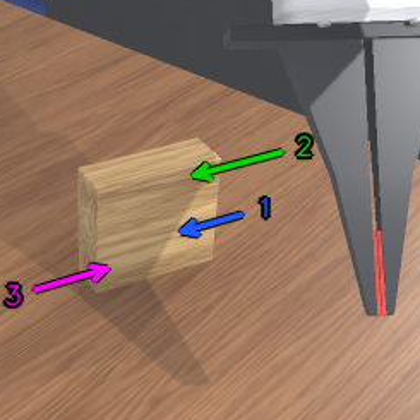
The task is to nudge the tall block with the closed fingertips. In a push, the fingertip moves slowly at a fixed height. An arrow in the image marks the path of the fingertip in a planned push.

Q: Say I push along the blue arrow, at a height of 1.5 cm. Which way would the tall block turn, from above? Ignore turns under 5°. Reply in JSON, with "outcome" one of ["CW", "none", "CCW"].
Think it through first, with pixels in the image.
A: The push goes from [240, 214] to [182, 231].
In the image, it goes mostly left.
The center of mass is at [147, 215]. Projected to the push's height, it's at [146, 241].
The push's line passes through the center of mass.
Pushing left, through the center of mass, slides it with almost no turn.
Answer: {"outcome": "none"}
